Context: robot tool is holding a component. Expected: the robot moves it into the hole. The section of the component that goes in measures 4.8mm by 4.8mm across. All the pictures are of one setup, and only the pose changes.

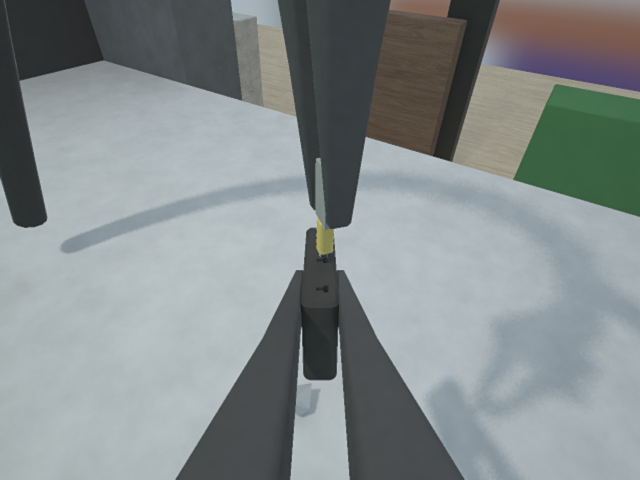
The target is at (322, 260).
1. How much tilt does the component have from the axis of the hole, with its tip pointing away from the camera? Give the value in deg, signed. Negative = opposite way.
14.3
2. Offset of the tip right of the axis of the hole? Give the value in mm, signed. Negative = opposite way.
1

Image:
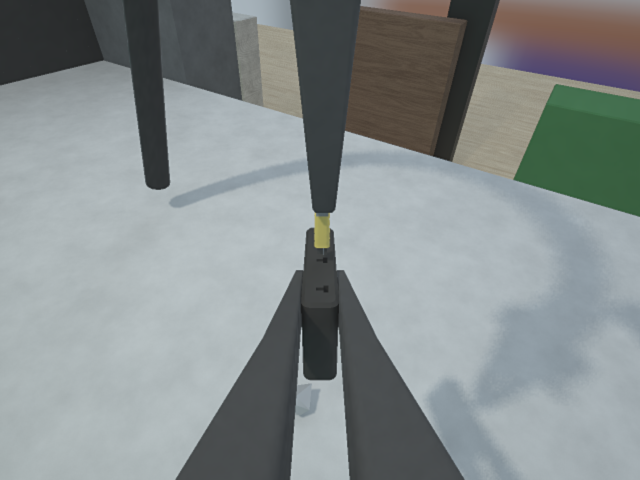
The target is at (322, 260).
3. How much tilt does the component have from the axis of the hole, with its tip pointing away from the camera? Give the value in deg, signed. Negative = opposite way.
0.0
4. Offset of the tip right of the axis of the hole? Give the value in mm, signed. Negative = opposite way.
0

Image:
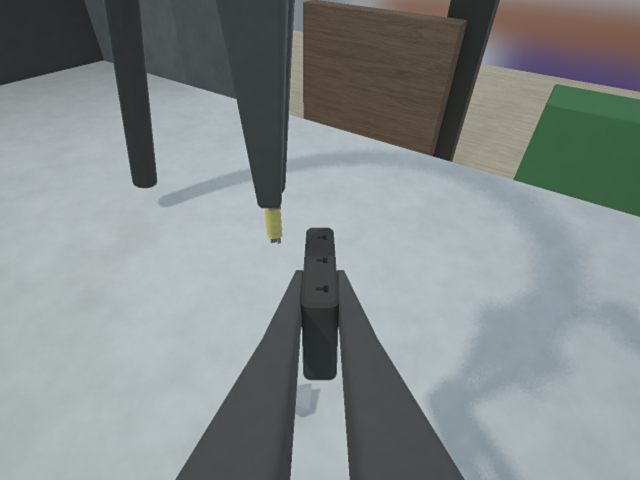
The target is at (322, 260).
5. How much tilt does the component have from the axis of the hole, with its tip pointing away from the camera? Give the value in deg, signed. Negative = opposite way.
9.4
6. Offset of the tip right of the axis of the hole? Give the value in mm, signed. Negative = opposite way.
-23

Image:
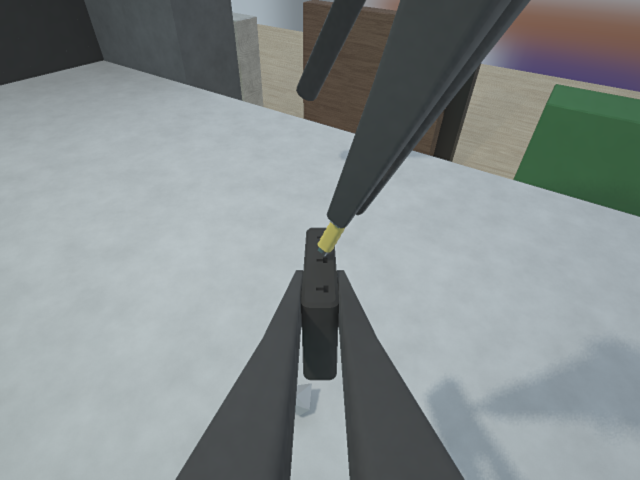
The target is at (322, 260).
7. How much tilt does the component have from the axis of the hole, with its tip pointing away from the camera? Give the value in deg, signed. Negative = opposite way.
14.2
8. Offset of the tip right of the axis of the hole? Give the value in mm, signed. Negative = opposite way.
0

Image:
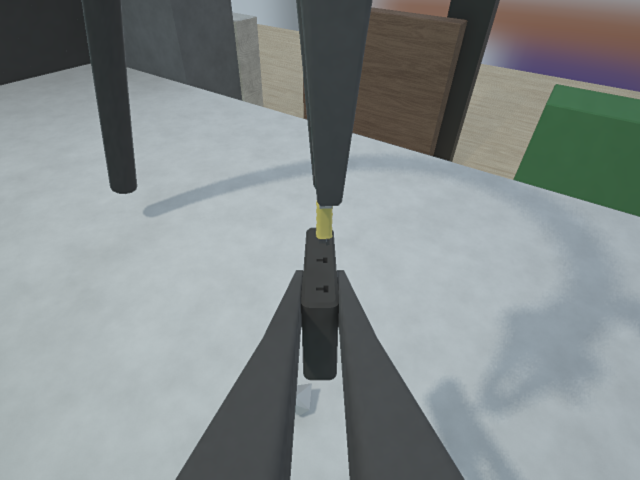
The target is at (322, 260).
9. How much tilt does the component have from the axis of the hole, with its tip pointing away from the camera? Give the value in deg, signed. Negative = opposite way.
8.1
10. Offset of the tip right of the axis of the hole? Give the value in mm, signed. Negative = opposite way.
1

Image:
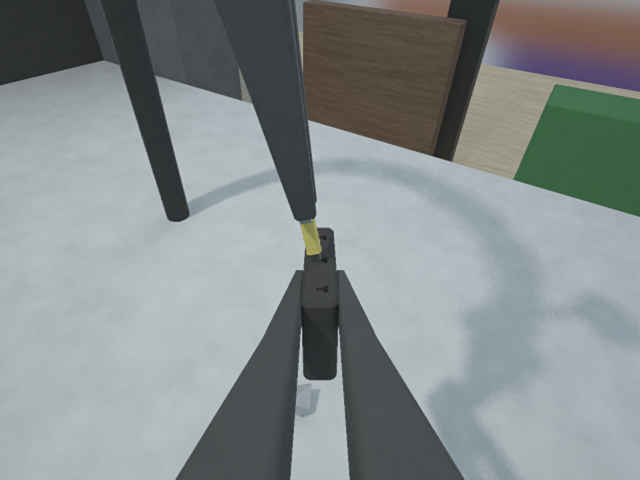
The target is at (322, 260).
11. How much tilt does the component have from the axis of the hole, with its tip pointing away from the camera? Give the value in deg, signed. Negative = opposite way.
-1.3
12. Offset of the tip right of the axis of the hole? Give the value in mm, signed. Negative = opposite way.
-3

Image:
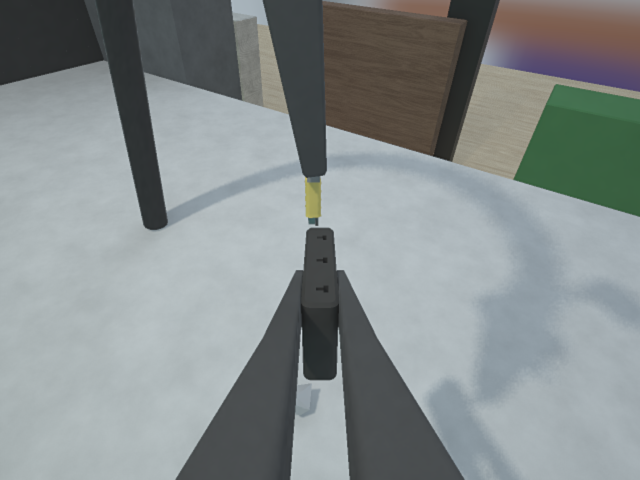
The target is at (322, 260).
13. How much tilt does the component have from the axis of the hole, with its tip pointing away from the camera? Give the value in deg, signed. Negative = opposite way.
0.0
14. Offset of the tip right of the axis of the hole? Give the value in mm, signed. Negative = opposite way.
-4

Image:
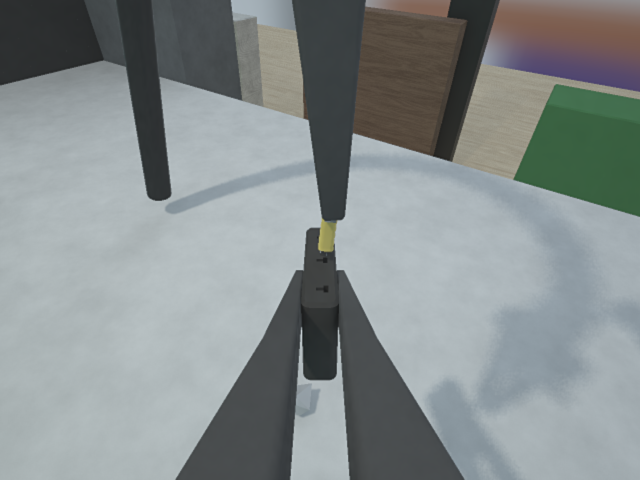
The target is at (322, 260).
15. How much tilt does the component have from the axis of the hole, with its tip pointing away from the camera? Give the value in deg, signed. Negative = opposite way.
5.3
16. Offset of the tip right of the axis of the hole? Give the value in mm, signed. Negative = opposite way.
1
